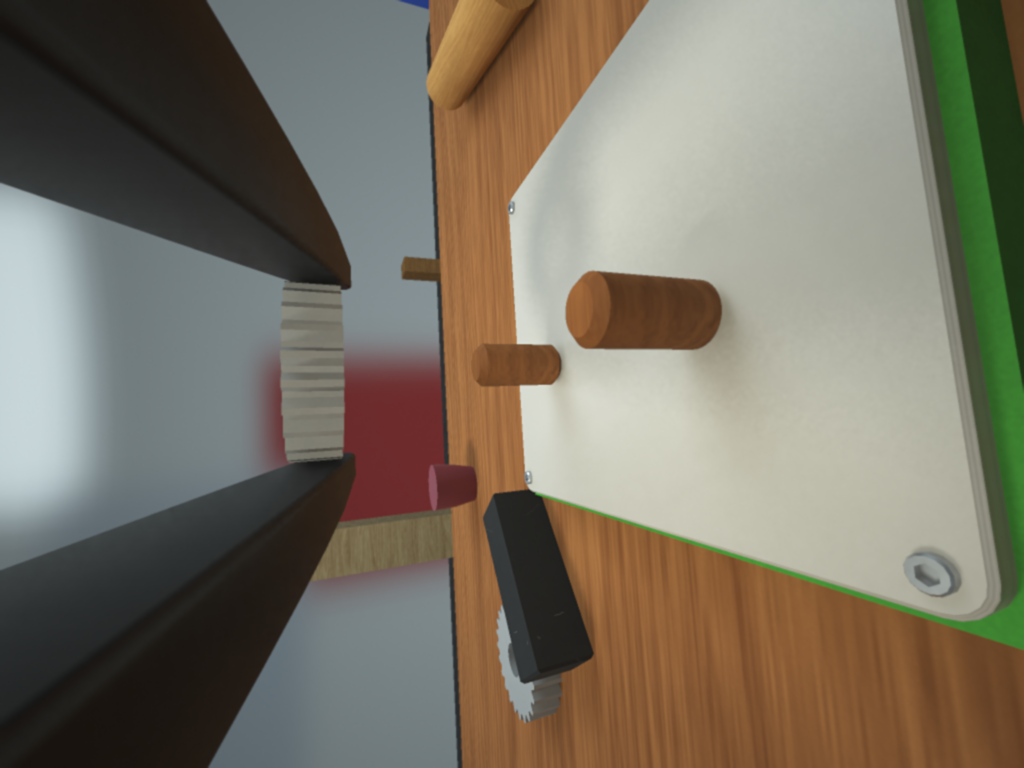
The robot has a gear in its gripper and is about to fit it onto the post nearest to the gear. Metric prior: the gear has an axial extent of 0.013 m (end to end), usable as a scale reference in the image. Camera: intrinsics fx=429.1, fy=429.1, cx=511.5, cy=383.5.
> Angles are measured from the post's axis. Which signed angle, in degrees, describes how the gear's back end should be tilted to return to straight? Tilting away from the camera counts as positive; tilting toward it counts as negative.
+3°
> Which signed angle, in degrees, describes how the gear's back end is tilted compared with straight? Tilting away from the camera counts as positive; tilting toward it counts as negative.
-3°
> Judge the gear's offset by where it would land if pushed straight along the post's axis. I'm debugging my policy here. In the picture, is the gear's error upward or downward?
Downward
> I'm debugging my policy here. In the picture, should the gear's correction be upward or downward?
Upward
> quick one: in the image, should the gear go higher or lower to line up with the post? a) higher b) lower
a
